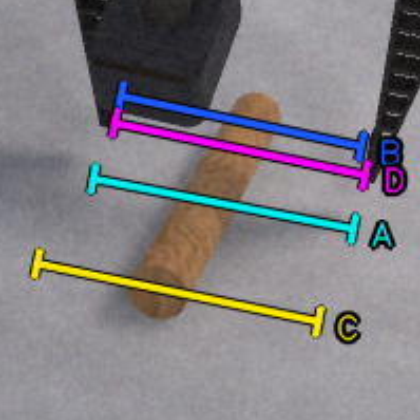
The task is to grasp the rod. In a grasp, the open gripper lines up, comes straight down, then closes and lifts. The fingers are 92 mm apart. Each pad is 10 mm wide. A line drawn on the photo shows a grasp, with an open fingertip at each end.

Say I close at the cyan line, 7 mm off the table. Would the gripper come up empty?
No.
